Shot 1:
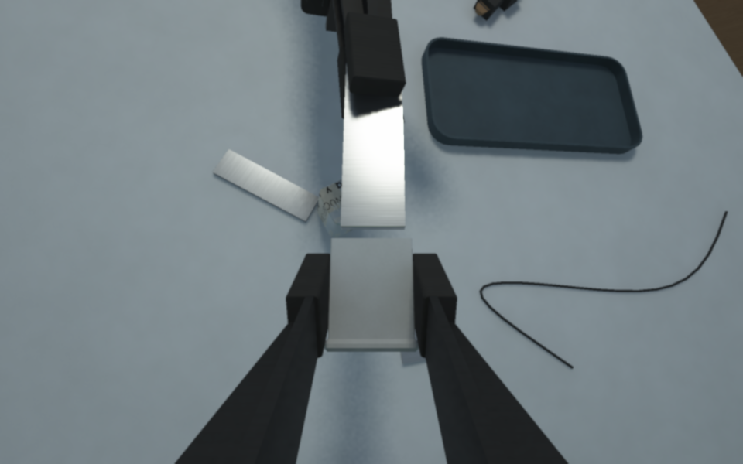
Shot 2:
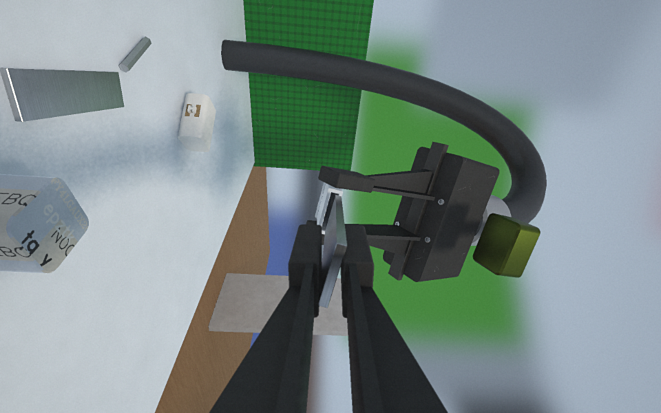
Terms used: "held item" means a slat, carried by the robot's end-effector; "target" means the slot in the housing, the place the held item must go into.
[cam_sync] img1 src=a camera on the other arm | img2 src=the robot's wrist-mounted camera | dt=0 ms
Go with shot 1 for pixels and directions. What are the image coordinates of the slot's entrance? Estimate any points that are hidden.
(371, 241)

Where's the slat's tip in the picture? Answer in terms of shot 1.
(372, 228)

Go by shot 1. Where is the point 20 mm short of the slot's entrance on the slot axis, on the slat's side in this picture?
(371, 191)

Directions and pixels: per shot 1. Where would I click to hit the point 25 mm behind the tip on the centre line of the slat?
(373, 168)

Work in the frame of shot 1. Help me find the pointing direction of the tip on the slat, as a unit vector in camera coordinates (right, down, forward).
[-0.01, 0.95, -0.30]

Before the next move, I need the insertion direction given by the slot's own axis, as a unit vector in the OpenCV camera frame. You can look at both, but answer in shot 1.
[0.00, 0.97, -0.25]

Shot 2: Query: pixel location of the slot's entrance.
(329, 212)

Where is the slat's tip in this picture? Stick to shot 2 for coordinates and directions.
(333, 214)

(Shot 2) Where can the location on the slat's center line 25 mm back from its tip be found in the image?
(332, 225)

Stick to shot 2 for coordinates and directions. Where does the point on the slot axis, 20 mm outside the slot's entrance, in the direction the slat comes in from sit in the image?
(330, 221)

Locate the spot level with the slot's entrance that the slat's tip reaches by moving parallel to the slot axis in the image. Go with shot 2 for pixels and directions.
(332, 212)

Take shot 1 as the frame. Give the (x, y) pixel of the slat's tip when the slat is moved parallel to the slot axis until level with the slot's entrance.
(372, 239)

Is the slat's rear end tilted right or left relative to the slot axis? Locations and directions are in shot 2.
Left

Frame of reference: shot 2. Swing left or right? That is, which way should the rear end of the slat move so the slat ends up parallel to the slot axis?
Right

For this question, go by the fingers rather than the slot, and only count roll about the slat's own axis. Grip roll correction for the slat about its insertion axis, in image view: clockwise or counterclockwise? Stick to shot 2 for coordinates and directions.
counterclockwise

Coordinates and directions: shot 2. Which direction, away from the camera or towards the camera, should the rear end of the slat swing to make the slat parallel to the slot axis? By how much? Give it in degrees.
1° away
